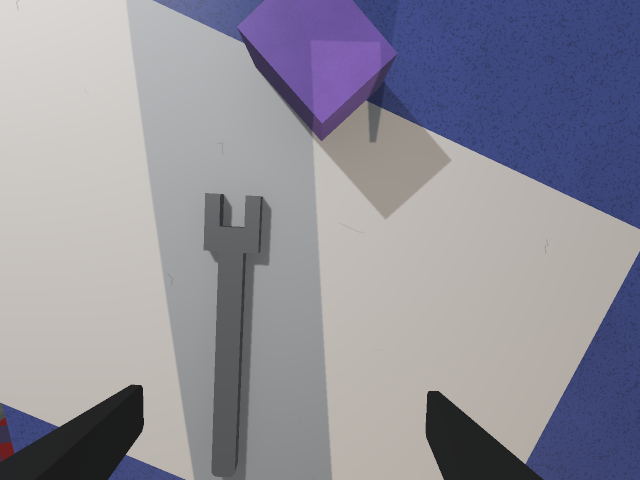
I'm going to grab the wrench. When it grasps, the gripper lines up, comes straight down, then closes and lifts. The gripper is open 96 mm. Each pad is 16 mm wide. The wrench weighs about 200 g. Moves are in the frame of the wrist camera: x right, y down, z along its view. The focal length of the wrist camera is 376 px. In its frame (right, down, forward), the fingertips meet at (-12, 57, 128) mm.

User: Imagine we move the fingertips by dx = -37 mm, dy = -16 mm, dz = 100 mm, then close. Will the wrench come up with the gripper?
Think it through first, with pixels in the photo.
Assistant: Open fingertips: (159, 307) and (318, 310)
Their height above the table: 5 mm
Way in: clear.
The fingers overlap it by 4 mm from their tips.
Width at the pads: 14 mm
Once gripped, the pads press on it head-on.
Weight: about 200 g
Center of mass: (229, 325), 10 mm horizontally from the middle of where it's gripped
The pads can hold that.
Answer: Yes.

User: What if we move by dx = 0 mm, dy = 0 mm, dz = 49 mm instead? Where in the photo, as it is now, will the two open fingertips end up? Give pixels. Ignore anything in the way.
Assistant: (192, 360) and (396, 364)

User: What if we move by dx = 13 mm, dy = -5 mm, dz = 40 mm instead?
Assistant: (214, 354) and (429, 359)

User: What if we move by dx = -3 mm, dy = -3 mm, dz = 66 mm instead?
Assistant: (197, 344) and (383, 348)

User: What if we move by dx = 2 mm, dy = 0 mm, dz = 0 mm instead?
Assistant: (148, 406) and (430, 412)
